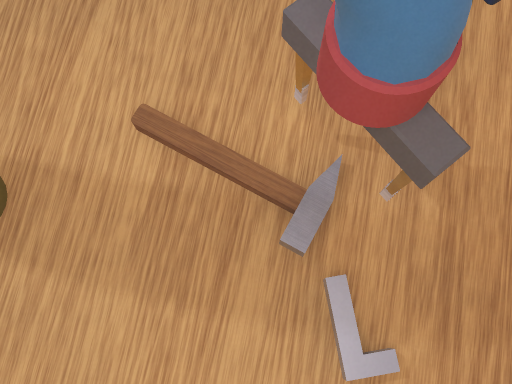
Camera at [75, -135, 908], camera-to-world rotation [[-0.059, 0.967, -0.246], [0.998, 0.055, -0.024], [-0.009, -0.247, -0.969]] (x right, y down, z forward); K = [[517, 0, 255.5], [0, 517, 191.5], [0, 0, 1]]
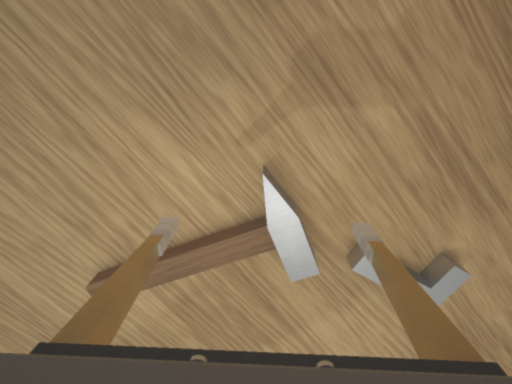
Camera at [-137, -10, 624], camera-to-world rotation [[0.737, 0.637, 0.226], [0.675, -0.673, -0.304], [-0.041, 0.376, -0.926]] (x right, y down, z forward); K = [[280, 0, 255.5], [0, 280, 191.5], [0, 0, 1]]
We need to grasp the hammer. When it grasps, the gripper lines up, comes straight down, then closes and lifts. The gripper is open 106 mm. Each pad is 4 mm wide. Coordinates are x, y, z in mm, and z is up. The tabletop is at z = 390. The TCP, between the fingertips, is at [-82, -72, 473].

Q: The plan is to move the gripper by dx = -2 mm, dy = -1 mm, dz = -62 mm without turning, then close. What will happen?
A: It swings in the fingers, since they grip too far from its center of mass.

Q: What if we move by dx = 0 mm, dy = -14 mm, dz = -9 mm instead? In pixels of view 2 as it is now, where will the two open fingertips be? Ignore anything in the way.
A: [170, 229] and [332, 233]

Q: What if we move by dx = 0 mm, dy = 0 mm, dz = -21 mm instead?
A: [187, 207] and [343, 212]

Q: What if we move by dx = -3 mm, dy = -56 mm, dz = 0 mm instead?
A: [126, 272] and [284, 277]

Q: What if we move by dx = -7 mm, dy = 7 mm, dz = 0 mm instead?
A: [176, 208] and [354, 213]

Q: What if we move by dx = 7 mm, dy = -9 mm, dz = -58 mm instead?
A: [200, 201] and [330, 204]

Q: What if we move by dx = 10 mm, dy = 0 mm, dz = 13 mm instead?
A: [185, 243] and [370, 249]
